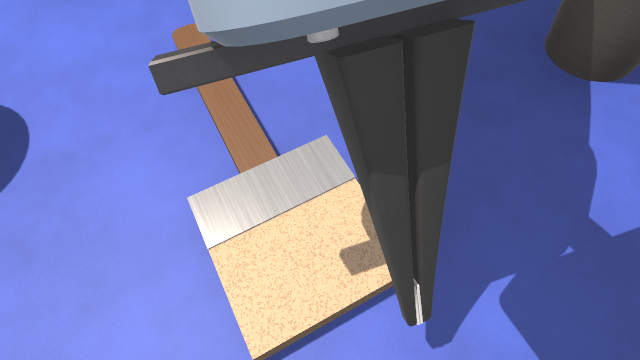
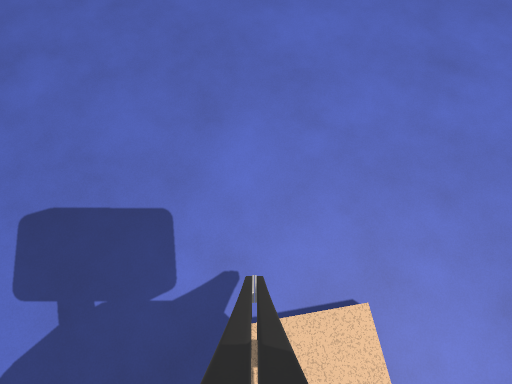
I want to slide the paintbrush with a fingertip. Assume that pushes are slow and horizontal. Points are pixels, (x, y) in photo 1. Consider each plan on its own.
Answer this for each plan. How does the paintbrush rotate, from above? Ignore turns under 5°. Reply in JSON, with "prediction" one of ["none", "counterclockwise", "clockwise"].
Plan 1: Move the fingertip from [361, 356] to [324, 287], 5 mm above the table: {"prediction": "none"}
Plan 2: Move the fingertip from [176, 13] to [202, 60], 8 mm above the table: {"prediction": "none"}
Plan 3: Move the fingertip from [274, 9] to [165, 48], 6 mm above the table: {"prediction": "counterclockwise"}
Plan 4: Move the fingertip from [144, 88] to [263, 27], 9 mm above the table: {"prediction": "clockwise"}
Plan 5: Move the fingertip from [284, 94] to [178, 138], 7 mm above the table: {"prediction": "counterclockwise"}
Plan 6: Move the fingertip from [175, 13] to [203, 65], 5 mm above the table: {"prediction": "none"}
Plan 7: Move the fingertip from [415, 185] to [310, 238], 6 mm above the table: {"prediction": "clockwise"}
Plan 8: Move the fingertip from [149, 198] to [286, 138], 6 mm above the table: {"prediction": "clockwise"}
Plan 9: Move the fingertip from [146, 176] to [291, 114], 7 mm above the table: {"prediction": "clockwise"}
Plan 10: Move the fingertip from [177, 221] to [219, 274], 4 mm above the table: {"prediction": "none"}
